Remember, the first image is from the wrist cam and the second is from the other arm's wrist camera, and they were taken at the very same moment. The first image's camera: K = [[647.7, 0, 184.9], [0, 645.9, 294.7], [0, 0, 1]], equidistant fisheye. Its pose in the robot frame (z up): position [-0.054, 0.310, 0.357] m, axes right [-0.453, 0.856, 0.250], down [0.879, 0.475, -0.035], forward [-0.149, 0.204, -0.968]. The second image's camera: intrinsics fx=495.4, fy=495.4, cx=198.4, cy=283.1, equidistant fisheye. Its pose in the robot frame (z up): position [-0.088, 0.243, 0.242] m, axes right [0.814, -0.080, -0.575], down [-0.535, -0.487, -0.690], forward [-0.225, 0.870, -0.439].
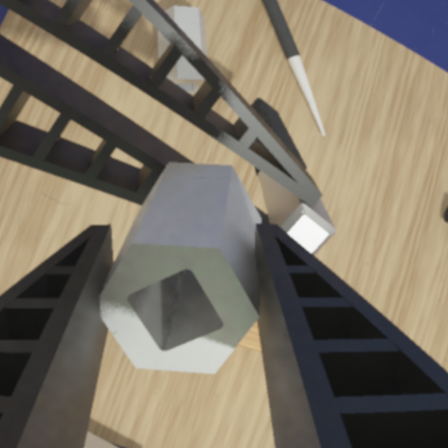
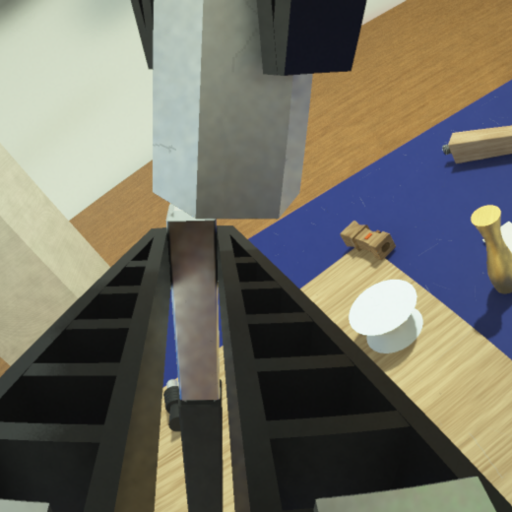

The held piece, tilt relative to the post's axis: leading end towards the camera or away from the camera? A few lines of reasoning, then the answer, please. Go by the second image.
If it were straight, the held piece would be seen about 71° from end-on
It's seen about 69° from end-on
Its rear end leans 71 - 69 = 2° towards the camera, so its leading end points away from the camera
Final answer: Away
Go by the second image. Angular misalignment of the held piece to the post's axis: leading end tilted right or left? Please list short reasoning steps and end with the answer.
Leading end at [227, 193]
30 mm back along its center line: [236, 39]
If it were straight, that would be at [224, 39]
The difference has a component of 11.9 px right
At about 5.58 px/mm, that's 11.9 / 5.58 = 2.1 mm
Its rear end leans asin(2.1 / 30) = 4° that way, so its leading end points left
Final answer: Left
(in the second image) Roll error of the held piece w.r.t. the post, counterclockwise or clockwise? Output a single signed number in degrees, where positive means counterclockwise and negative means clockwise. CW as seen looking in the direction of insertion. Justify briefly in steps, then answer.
Across its leading end, its midline runs from [170, 182] to [289, 206]
Matched to the post, that would run from [163, 190] to [291, 196]
So it's rolled about 24° clockwise
Final answer: -24
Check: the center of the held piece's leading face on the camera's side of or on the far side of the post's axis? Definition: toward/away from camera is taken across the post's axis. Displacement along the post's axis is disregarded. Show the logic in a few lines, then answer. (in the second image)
The second image: leading end at [227, 193], post at [191, 204]
The first image: leading end at [199, 214], post at [305, 236]
Let g be the gap along the axis, d the offset away from the second image's camera, and s the offset to the right in the second image
s ≈ 8.2 mm
In the second image it looks 1.9 mm out along the axis: 0.94 g + 0.35 d - 0.01 s = 1.9
In the first image it looks -13.6 mm out along the axis: 0.39 g + 0.78 d + 0.48 s = -13.6
Solving: g = 12.9 mm, d = -28.9 mm
Final answer: Camera's side
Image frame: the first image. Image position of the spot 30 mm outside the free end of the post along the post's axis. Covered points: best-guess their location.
[323, 286]
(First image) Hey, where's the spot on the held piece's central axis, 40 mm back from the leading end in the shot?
[179, 293]
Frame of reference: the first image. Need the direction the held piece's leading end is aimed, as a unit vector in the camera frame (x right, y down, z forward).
[0.11, -0.48, 0.87]
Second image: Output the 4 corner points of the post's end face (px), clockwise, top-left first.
[172, 198], [211, 197], [211, 211], [170, 212]
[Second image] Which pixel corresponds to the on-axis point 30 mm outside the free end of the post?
[186, 89]
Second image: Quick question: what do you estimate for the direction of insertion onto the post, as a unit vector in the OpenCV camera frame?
[0.04, 0.87, 0.49]
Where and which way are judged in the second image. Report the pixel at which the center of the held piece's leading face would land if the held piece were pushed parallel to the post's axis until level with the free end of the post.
[228, 251]
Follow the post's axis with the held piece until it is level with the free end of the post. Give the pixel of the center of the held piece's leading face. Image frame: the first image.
[200, 197]
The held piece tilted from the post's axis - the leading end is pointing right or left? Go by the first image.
Right
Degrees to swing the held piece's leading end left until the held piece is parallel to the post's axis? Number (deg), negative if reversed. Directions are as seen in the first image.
+4
